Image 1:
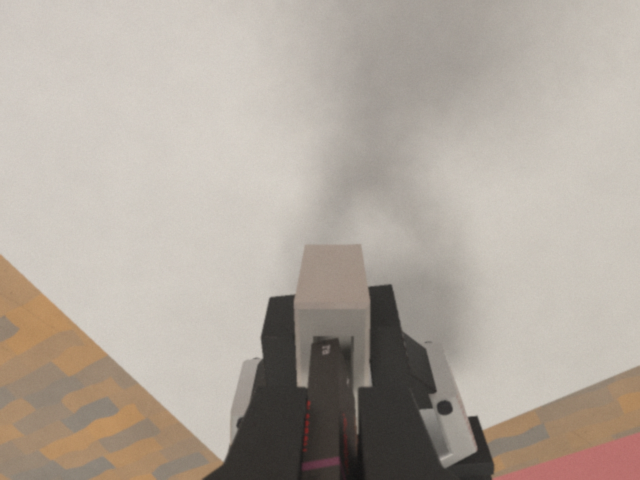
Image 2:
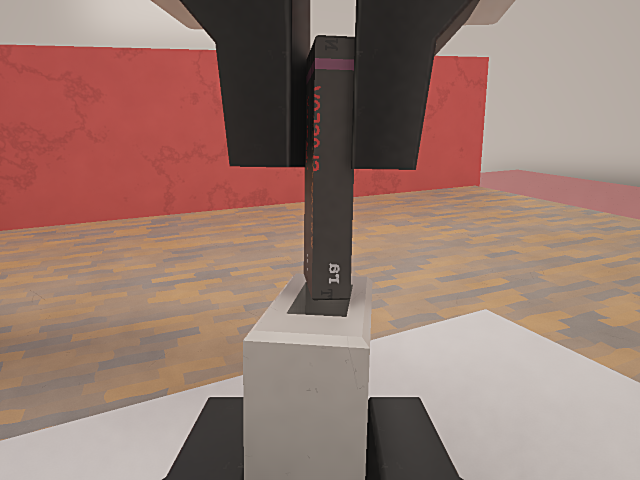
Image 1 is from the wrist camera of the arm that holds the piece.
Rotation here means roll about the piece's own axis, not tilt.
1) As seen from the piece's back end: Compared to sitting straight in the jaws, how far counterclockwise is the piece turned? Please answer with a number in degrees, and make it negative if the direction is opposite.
+13

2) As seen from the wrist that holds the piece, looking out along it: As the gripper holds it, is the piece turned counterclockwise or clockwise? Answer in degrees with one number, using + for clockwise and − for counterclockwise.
-13

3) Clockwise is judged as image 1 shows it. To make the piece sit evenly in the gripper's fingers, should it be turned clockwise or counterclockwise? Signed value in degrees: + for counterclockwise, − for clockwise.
-13

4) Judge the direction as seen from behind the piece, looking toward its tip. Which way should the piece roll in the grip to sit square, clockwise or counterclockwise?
Clockwise
